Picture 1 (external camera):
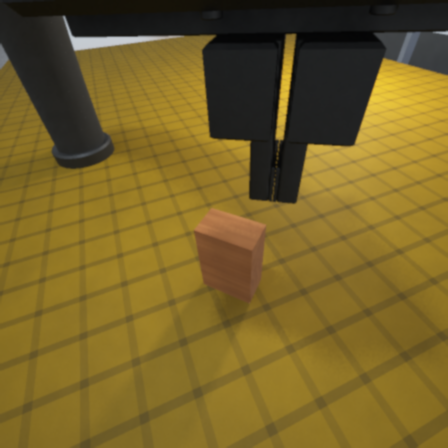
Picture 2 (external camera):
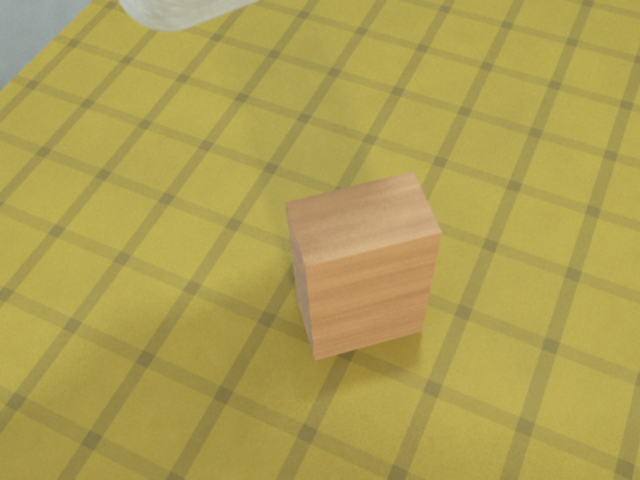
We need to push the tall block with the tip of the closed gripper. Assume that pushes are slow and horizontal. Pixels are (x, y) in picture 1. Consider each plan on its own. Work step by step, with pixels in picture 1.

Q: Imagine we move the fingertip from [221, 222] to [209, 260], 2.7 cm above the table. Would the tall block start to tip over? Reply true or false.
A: Center of mass: [231, 257]
The push is 2.7 cm up, and the edge of the base is 1.9 cm past the center of mass.
Tipping takes table friction over about 0.7, and most tables have less.
Answer: false

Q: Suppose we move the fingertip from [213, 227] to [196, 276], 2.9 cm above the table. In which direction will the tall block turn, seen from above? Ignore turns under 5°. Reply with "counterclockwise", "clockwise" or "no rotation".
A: Center of mass: [231, 257]
Looking along the push, its line passes 2.5 cm right of the center of mass.
Pushing on the right turns it counterclockwise.
Answer: counterclockwise
